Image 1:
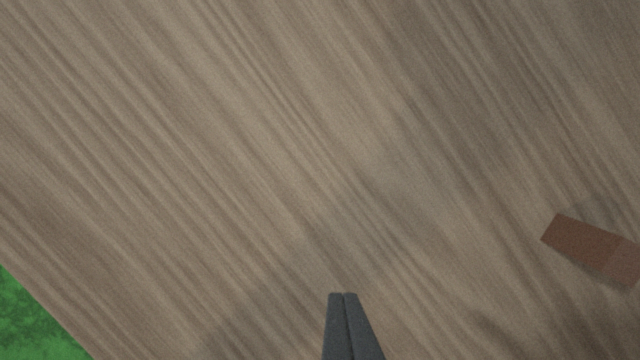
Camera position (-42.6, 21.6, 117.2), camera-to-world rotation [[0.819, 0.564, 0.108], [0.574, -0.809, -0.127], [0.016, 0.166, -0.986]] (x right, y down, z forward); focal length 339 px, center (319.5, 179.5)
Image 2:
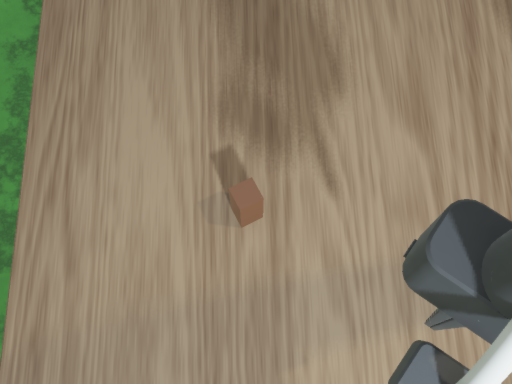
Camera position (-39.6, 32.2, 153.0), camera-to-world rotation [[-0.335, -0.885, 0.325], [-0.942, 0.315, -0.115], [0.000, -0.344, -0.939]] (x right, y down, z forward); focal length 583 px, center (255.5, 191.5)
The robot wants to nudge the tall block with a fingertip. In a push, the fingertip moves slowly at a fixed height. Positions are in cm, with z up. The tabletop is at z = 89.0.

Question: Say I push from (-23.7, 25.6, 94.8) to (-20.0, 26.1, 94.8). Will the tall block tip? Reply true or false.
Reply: true
